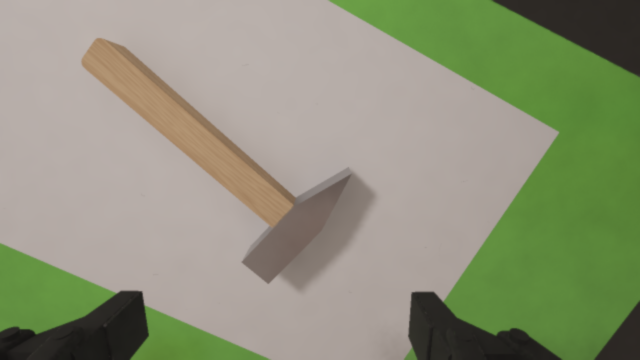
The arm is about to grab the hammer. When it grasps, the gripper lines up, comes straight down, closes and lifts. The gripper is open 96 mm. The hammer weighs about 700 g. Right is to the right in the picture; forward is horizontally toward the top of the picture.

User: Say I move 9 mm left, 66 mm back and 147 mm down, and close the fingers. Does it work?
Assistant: No

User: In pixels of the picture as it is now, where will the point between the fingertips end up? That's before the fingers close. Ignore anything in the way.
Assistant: (294, 269)

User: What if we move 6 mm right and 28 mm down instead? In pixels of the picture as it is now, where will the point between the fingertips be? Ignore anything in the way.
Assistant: (300, 273)

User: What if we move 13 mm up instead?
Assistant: (271, 340)

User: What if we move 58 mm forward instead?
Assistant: (271, 155)

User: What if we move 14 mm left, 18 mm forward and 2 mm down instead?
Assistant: (237, 266)

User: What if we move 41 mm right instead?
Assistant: (391, 315)

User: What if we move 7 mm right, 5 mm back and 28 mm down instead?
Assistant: (303, 283)

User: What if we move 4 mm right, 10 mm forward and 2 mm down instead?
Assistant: (287, 285)

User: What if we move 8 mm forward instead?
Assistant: (276, 294)
